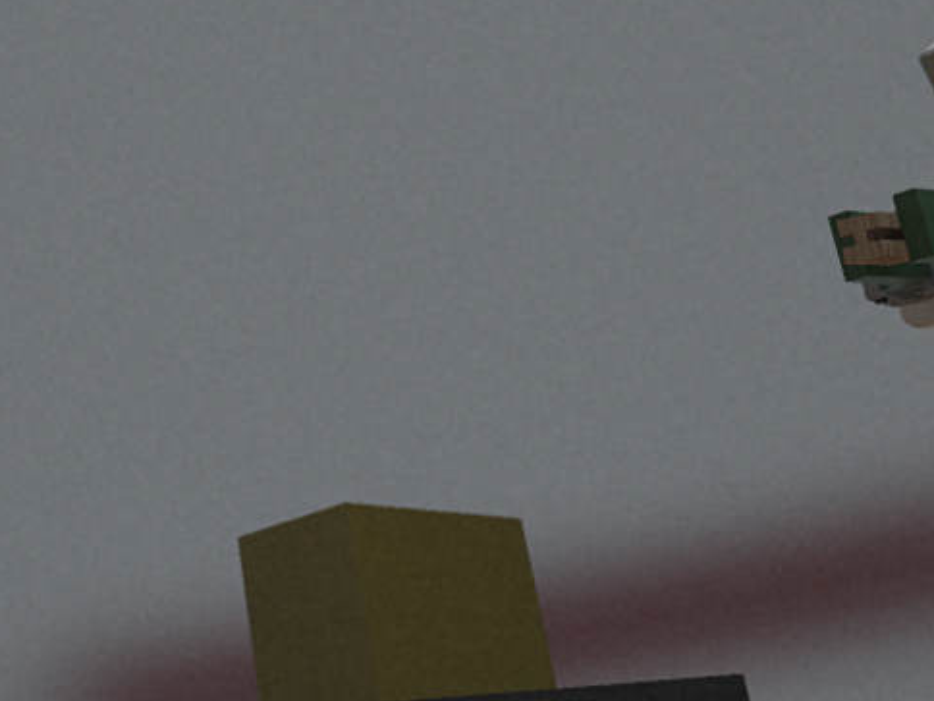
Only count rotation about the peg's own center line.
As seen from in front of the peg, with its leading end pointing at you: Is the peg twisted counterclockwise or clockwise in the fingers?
clockwise
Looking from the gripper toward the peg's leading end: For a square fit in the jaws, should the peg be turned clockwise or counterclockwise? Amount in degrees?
clockwise, 5°
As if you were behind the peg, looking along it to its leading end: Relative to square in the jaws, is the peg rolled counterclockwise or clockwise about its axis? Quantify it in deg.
counterclockwise, 5°
